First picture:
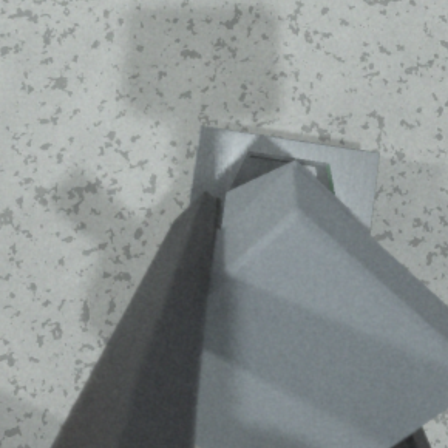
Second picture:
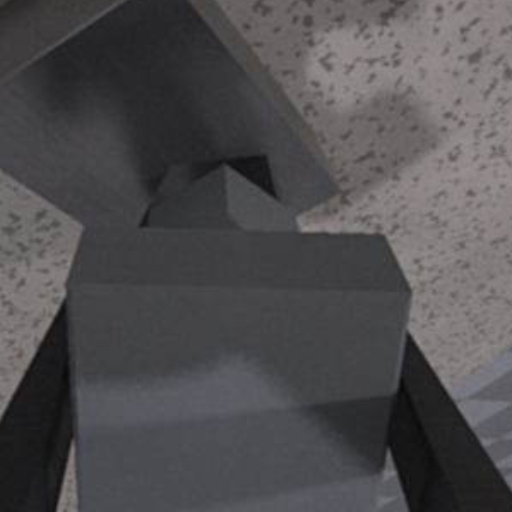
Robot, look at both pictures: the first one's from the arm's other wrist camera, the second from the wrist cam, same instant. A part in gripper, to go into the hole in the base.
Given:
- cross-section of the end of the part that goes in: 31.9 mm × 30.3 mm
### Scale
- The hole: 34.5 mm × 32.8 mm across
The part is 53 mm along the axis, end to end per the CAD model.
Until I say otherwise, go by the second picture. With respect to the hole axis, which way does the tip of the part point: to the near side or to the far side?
far side
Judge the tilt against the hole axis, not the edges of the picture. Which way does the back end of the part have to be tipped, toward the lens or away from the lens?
Away from the lens
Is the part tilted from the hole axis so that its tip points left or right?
right
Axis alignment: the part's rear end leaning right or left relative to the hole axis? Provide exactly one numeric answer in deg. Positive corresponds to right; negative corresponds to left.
-7.5
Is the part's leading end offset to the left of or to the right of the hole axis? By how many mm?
left, 0.2 mm
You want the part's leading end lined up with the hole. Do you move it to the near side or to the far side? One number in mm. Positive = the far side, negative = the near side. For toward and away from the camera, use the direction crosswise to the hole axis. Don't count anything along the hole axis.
+0.4
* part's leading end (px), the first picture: x=285, y=218
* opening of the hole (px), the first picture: x=281, y=214
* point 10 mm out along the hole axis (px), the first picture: x=286, y=217
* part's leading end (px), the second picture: x=221, y=232
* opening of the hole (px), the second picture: x=214, y=205
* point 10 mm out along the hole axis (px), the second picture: x=225, y=241
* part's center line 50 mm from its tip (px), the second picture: x=230, y=409
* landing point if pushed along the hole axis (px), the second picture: x=213, y=204
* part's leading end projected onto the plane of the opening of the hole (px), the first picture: x=281, y=215
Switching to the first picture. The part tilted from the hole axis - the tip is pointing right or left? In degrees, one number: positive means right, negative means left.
+5.0
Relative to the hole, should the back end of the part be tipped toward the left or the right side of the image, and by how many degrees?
Toward the right side, 5.0 degrees
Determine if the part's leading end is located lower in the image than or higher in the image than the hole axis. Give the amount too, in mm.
lower, 0.5 mm
